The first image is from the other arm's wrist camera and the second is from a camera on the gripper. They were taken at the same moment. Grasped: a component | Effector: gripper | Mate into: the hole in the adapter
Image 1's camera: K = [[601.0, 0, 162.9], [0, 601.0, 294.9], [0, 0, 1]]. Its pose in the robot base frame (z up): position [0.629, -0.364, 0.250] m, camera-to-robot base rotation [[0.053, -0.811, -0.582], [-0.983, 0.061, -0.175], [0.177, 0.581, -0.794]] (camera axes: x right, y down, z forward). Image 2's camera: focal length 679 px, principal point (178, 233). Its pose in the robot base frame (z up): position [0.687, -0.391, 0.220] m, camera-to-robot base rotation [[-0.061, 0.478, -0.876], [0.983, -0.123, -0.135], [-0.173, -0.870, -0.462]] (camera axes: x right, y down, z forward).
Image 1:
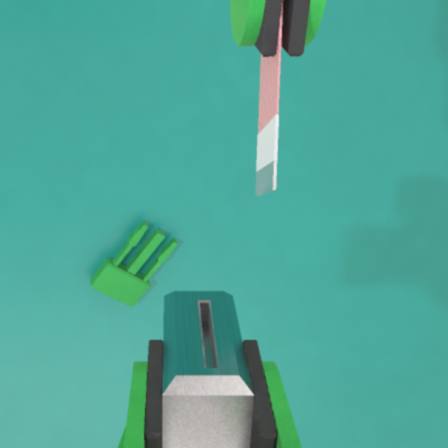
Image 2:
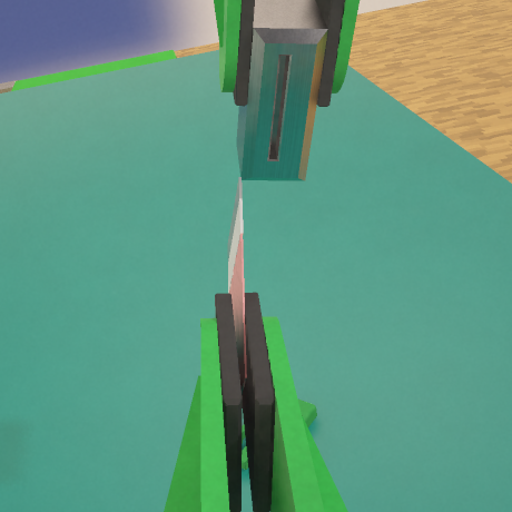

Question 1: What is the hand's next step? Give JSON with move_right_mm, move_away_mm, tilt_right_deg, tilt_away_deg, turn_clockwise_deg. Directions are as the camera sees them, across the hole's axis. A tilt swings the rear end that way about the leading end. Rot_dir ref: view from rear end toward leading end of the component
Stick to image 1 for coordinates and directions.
{"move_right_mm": -7.6, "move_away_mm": -9.2, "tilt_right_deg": 1, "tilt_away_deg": -20, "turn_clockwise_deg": -1}
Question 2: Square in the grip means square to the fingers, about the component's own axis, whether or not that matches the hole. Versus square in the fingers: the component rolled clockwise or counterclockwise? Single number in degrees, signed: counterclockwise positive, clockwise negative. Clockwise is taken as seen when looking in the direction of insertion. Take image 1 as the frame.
-3.8
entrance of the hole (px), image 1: (207, 330)
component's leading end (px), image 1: (264, 193)
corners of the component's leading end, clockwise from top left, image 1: (255, 196), (272, 190), (275, 190), (258, 196)
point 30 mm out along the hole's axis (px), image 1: (214, 133)
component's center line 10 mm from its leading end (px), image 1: (267, 126)
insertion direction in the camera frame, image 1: [0.00, 0.89, 0.45]
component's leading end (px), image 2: (234, 212)
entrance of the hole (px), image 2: (279, 110)
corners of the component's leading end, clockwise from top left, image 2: (238, 178), (241, 178), (230, 242), (227, 242)
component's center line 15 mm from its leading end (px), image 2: (235, 296)
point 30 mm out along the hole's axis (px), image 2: (303, 210)
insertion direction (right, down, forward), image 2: [0.00, -0.61, 0.79]
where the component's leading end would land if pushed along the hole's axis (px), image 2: (227, 150)
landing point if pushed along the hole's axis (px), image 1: (256, 306)
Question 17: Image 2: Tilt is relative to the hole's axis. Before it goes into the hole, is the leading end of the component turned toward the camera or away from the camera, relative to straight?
toward
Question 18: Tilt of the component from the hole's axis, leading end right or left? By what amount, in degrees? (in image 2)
right, 5.4°
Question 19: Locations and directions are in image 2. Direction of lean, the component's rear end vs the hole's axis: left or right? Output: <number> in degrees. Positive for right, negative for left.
-5.4
